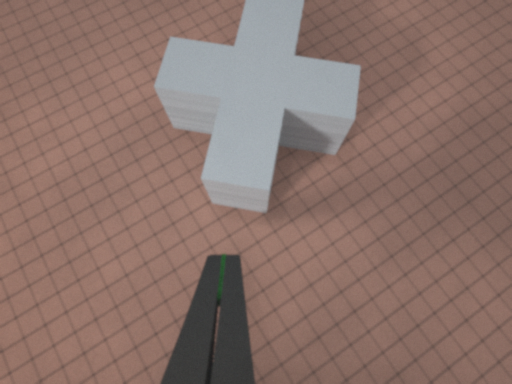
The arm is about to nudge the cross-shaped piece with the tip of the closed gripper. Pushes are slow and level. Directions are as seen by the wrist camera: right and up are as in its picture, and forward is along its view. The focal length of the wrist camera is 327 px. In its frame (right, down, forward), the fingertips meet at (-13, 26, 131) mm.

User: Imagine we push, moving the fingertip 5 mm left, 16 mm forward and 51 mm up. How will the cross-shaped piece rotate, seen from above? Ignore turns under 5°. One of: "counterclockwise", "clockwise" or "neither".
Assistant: clockwise
